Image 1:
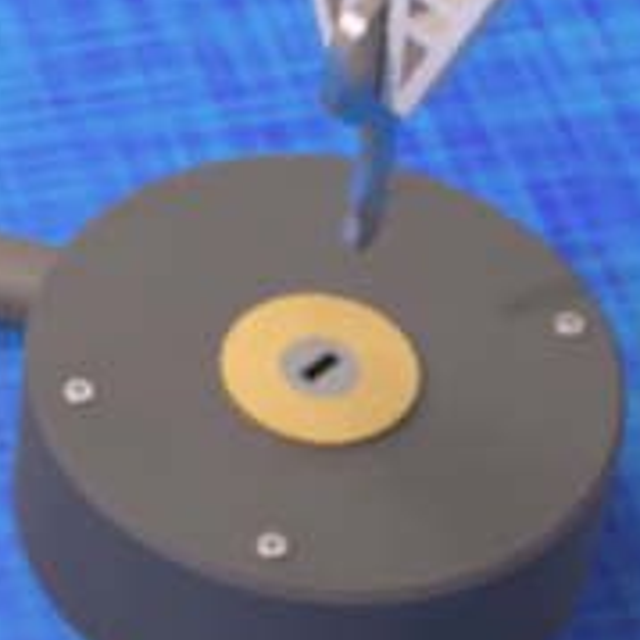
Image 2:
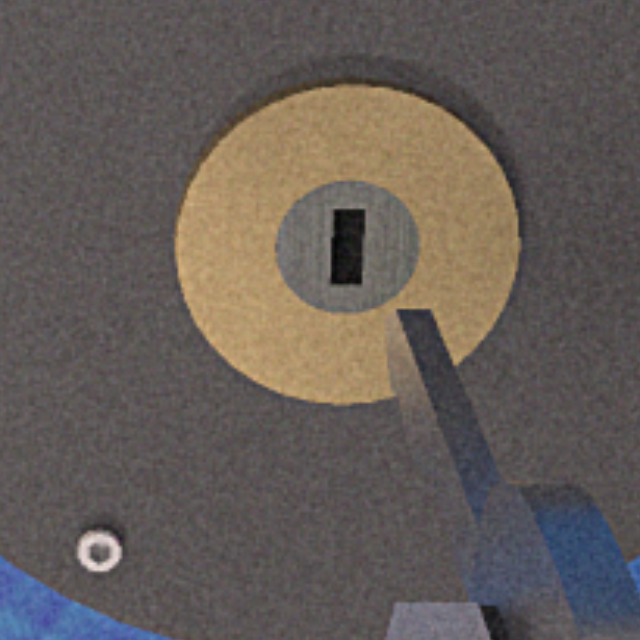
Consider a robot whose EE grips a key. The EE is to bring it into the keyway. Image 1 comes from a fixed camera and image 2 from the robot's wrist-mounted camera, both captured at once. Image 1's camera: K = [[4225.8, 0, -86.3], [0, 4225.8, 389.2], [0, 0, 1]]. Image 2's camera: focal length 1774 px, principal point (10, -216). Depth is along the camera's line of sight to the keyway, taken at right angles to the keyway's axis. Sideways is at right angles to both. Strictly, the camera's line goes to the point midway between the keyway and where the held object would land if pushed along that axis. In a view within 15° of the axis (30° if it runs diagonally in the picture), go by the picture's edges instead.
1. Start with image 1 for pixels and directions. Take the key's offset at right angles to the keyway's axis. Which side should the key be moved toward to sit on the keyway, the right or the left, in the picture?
left

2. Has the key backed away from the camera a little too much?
Yes

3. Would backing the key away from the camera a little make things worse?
Yes

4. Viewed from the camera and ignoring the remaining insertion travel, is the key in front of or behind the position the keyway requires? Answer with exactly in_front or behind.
behind
